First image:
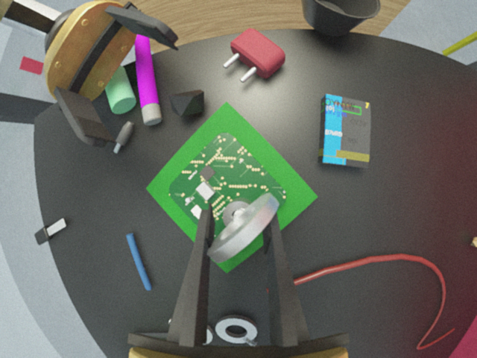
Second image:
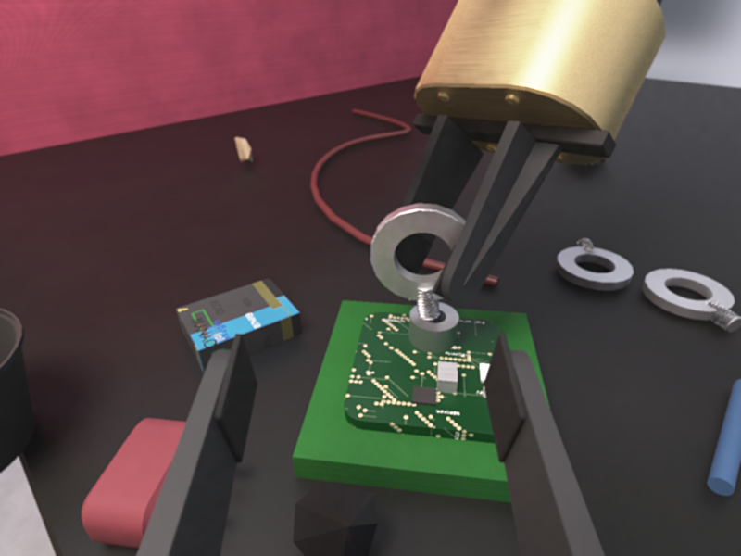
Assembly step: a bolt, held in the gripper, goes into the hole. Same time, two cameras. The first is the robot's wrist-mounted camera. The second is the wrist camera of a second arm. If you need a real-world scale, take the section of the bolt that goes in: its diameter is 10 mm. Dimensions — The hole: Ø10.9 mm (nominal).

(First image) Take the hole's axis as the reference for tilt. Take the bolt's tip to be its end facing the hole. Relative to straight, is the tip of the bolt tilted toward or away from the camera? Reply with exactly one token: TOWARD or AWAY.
AWAY

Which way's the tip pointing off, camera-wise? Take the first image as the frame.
Away from the camera.

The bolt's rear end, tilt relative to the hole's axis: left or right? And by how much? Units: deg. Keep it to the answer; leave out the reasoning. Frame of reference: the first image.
Right, 3°

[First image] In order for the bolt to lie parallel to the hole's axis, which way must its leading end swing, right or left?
Right

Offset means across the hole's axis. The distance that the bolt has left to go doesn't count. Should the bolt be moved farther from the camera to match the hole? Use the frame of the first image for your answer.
Yes

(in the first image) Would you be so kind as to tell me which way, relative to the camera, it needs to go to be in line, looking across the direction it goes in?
Away from the camera

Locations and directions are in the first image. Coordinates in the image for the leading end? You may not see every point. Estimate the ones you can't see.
(241, 215)

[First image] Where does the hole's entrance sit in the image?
(239, 217)

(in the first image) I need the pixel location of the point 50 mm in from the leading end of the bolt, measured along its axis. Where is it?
(242, 237)

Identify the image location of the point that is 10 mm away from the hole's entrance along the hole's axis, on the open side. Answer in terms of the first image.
(237, 222)

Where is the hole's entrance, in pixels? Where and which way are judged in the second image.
(434, 315)

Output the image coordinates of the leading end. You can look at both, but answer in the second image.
(429, 313)

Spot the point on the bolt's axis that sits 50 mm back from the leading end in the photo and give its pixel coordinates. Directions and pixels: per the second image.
(418, 212)

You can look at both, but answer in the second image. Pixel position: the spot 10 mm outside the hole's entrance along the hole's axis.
(435, 297)

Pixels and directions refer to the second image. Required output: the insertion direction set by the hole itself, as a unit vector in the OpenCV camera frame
[0.01, 0.84, 0.54]

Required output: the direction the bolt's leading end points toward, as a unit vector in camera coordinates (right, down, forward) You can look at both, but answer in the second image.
[0.15, 0.84, 0.52]

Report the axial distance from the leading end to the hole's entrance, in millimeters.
1 mm

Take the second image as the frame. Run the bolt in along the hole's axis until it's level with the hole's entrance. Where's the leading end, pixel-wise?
(428, 315)

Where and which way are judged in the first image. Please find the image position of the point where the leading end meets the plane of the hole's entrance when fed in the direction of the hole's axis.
(241, 215)
